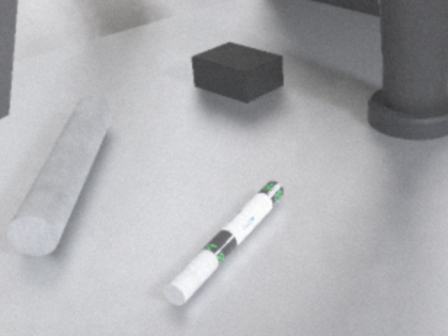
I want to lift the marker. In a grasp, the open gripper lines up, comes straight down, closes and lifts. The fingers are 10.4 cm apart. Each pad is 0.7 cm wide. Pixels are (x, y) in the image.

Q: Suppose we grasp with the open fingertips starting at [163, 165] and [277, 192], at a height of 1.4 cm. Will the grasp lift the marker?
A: No
